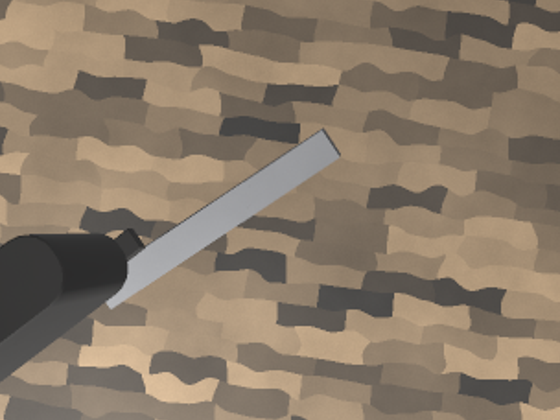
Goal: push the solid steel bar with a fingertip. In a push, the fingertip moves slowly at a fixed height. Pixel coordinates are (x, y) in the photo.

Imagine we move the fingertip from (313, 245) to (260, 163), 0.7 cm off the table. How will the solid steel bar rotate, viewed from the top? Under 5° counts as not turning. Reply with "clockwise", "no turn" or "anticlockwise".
anticlockwise
